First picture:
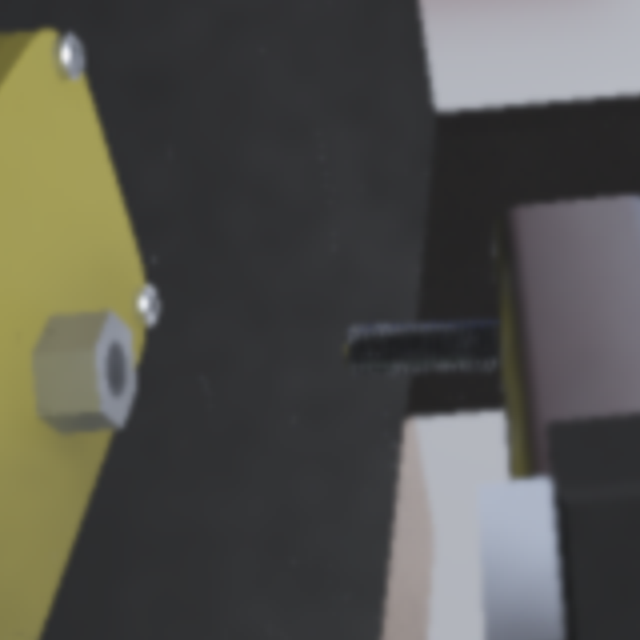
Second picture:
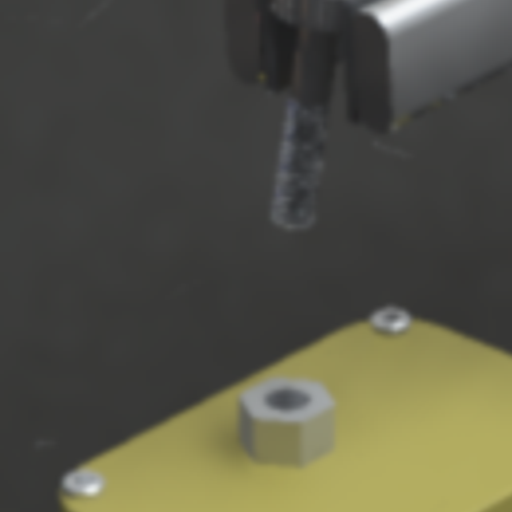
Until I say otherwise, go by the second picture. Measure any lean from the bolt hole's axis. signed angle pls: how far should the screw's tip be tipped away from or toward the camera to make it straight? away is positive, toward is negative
+3°
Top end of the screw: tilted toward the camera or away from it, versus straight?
Away
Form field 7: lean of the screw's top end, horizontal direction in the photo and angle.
Right, 8°
